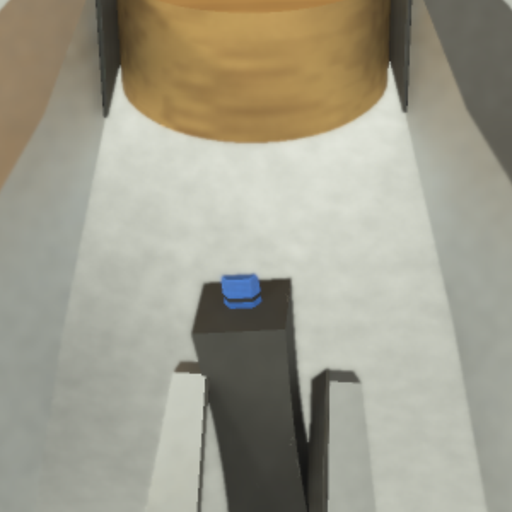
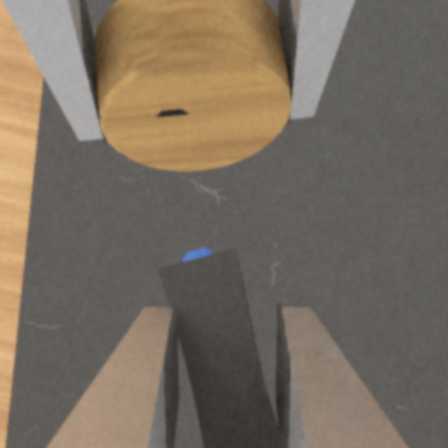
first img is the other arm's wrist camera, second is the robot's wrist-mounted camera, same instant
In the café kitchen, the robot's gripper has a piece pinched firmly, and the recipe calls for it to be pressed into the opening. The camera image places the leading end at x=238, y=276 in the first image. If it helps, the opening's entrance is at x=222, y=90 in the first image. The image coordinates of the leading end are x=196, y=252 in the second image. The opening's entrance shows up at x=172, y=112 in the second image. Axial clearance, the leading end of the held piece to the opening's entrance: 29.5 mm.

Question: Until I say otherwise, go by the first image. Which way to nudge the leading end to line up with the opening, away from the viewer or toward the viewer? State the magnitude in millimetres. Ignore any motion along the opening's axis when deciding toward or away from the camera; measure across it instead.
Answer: Away, 0.4 mm
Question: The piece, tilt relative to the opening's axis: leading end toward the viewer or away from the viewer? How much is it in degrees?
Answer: Away, 3°
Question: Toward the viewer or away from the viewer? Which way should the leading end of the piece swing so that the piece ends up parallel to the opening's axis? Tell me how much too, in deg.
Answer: Toward, 3°
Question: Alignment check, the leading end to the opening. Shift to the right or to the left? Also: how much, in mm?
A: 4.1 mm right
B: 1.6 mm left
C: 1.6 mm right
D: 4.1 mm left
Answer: B
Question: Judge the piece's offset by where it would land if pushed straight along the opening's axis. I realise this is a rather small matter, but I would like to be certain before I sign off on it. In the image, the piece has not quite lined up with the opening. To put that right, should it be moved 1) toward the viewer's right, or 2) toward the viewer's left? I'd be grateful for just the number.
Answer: 2
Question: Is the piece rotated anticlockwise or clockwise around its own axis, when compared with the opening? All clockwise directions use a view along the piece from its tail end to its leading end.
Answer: Anticlockwise
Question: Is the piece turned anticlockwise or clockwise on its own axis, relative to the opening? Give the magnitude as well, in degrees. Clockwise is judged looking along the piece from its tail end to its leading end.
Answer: Anticlockwise, 7°
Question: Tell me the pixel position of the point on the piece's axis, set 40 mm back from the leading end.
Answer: x=272, y=500
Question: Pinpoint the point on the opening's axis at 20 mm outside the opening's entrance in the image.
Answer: x=225, y=218
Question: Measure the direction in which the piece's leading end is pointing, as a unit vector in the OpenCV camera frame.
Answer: [-0.13, -0.94, -0.31]
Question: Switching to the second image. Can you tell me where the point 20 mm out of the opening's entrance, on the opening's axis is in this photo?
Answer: x=182, y=206
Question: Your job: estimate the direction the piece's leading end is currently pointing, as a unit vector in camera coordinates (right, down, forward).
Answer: [-0.22, -0.89, 0.40]
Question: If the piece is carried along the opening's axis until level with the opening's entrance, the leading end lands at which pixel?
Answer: x=180, y=110
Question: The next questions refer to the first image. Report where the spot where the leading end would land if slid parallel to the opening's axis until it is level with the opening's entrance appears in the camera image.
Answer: x=234, y=92
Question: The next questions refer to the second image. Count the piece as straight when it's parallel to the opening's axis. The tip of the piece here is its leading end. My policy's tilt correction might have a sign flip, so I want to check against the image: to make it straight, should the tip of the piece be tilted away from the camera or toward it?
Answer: The tip should be tilted toward the camera.
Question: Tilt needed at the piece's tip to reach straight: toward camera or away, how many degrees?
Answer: Toward, 3°
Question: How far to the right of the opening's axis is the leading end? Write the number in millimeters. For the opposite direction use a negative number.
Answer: 1.6
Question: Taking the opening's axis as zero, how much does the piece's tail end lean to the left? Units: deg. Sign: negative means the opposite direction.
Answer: -7
